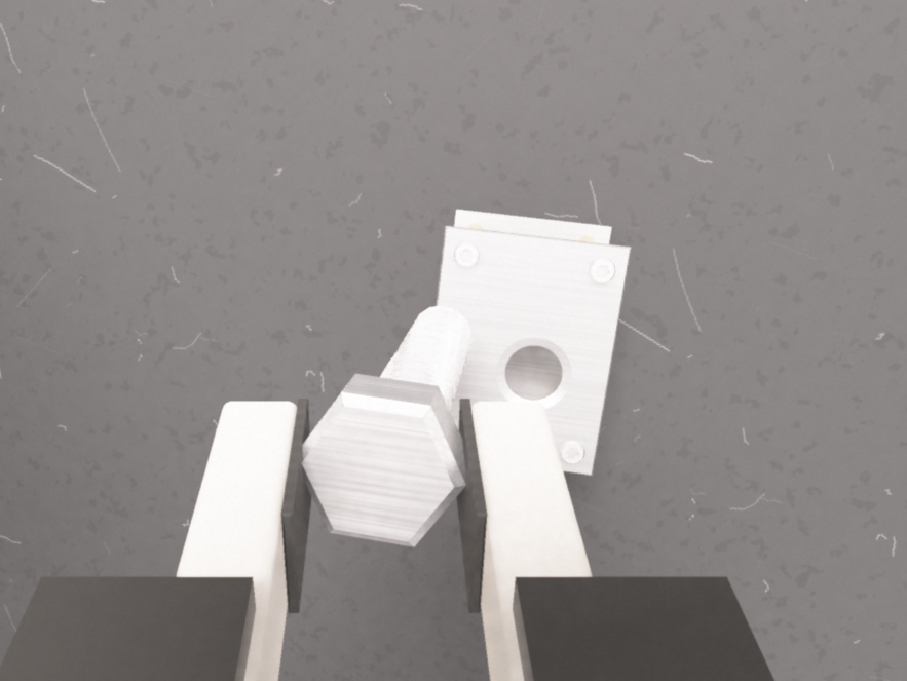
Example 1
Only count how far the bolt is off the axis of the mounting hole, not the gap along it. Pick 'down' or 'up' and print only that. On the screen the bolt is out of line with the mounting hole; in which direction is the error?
up

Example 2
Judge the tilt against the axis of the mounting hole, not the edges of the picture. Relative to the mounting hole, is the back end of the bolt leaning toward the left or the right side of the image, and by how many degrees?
Toward the left side, 2 degrees

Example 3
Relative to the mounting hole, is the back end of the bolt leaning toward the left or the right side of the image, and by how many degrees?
Toward the left side, 2 degrees

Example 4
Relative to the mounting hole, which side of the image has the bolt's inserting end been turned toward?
Right

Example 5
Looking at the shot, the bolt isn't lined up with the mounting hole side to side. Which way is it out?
Left

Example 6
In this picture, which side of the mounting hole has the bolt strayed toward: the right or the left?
It has strayed toward the left.
